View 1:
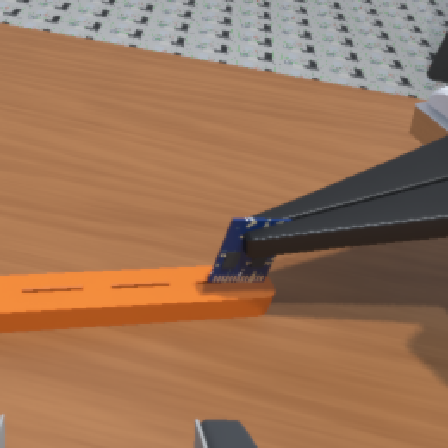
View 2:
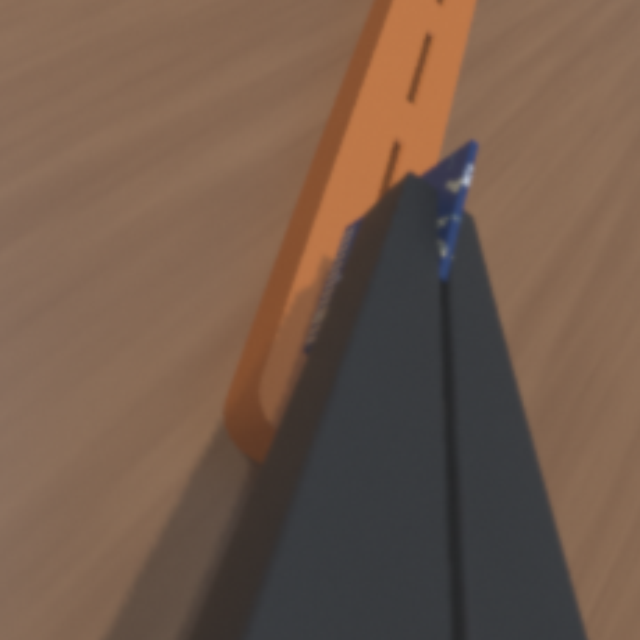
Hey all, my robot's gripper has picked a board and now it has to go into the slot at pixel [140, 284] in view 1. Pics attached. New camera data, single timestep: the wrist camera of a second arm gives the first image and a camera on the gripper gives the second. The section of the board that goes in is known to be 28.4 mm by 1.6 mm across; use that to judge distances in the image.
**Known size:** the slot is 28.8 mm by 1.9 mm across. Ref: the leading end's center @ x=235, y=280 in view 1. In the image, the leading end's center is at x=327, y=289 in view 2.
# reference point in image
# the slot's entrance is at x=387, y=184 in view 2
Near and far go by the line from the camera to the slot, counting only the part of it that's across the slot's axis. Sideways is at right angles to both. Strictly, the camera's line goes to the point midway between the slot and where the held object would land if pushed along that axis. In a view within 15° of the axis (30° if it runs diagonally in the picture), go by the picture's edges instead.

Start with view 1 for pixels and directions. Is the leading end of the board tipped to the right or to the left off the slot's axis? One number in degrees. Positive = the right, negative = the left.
-3.0
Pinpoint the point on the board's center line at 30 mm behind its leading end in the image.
x=257, y=231
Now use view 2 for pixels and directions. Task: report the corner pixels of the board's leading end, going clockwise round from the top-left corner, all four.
x=344, y=227, x=351, y=232, x=309, y=356, x=302, y=352
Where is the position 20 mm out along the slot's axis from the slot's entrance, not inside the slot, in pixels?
x=446, y=140
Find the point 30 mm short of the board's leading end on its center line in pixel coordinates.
x=432, y=223
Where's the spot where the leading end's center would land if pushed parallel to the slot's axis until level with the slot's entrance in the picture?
x=297, y=309
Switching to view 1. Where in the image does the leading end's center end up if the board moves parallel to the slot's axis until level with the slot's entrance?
x=230, y=296
